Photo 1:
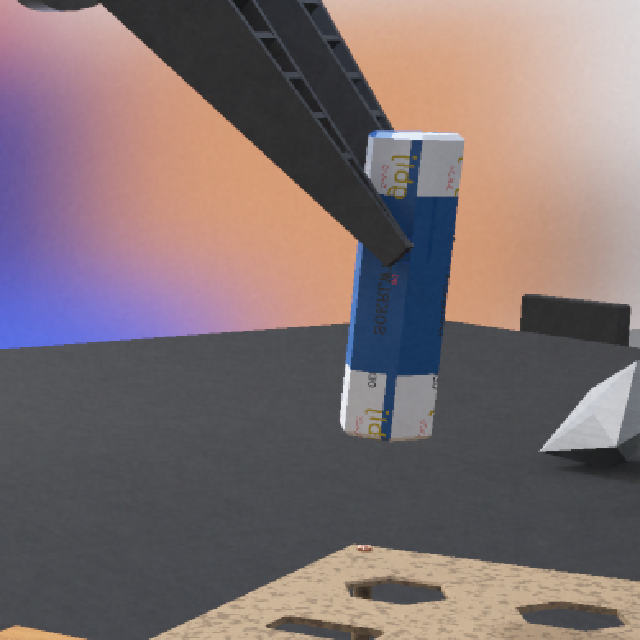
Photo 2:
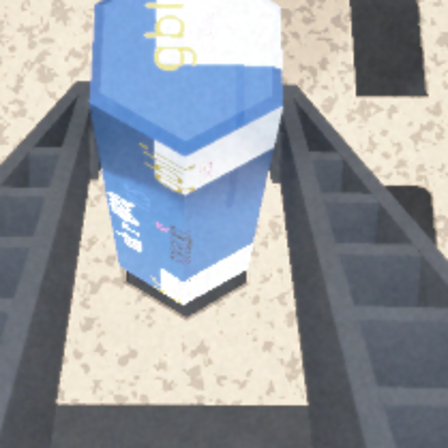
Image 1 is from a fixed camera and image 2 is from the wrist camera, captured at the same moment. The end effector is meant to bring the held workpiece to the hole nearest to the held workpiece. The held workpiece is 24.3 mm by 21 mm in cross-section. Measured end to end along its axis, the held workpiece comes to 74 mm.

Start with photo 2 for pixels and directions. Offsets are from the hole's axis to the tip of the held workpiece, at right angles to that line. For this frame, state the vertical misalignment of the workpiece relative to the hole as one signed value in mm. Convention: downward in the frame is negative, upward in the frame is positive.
-5.8 mm
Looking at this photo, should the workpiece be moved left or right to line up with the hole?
It should be moved right.
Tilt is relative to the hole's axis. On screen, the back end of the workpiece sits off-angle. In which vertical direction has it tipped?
Up
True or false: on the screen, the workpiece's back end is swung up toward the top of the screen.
True
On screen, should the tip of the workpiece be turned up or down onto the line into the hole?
up
